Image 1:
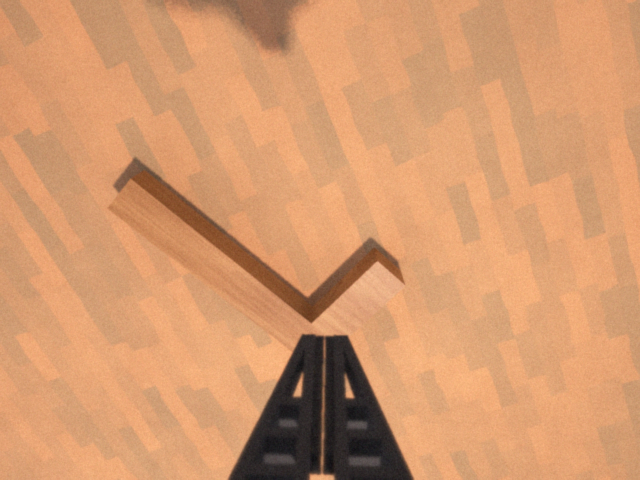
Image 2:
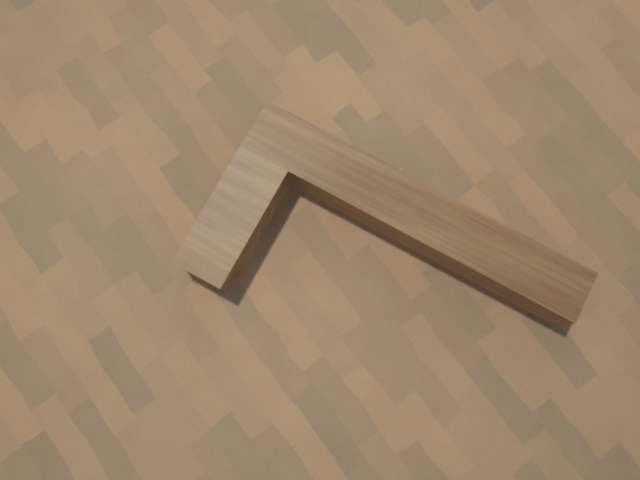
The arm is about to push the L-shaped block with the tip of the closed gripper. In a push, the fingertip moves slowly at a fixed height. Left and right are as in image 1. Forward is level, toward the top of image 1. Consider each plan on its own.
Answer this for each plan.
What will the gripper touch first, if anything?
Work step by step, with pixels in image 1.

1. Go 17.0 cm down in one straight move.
Path of the gripper's tip: [324, 343] to [328, 172]
Height above the table: 16.1 cm to -0.9 cm
After 16.1 cm, a finger hits the table at [327, 173].
Answer: The table

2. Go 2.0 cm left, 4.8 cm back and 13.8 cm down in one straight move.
Path of the gripper's tip: [324, 343] to [290, 274]
Height above the table: 16.1 cm to 2.3 cm
Nothing is in the way.
Answer: Nothing

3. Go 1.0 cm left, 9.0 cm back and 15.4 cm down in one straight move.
Path of the gripper's tip: [324, 343] to [309, 327]
Height above the table: 16.1 cm to 0.7 cm
After 16.4 cm, a finger hits the L-shaped block at [307, 330].
Answer: The L-shaped block
